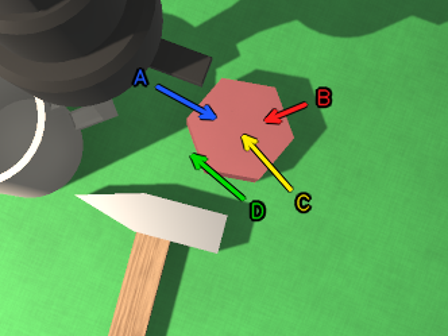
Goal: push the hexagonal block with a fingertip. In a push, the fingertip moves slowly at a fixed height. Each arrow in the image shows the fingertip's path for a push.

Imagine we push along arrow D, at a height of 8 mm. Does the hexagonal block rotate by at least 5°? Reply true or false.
true
